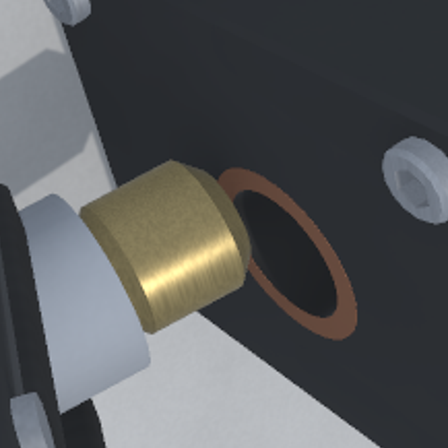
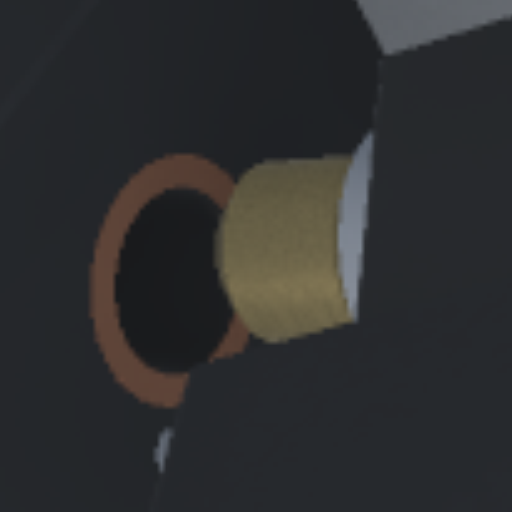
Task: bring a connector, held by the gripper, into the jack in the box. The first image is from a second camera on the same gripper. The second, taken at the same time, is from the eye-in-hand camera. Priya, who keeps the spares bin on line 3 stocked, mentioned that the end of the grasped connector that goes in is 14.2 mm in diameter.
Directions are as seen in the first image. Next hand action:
Tilt the connector's back end 6 degrees down in the image and 6 degrees closer to the camera, pivoting on its tip. Shift the connector 6.5 mm down in the image and 2.2 mm closer to the camera. Then slide it straight in.
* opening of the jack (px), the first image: (283, 253)
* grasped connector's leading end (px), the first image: (222, 214)
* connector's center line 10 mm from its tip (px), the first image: (133, 261)
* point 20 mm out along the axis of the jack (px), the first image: (117, 366)
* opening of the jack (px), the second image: (179, 280)
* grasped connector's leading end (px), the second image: (252, 253)
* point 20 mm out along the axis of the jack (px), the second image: (390, 302)
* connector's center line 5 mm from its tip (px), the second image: (305, 250)
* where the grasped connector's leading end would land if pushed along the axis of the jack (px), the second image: (234, 251)
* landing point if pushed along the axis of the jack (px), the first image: (236, 204)
